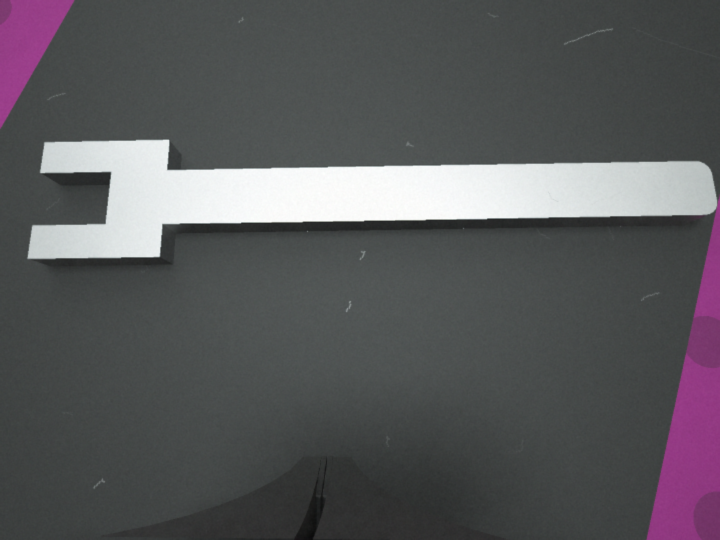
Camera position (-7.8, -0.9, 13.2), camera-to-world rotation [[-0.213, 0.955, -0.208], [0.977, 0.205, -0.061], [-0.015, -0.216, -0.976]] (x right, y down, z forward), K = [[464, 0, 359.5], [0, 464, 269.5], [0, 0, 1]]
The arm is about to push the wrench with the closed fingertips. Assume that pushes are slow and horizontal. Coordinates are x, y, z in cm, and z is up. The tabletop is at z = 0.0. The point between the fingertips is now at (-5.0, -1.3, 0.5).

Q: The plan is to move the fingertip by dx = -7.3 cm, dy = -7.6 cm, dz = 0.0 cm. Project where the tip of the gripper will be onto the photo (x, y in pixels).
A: (135, 160)

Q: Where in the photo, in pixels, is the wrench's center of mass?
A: (341, 199)

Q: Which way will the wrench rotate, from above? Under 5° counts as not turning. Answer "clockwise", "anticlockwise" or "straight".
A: clockwise

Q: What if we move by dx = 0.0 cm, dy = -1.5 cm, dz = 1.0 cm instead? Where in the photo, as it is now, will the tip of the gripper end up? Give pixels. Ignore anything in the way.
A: (262, 474)
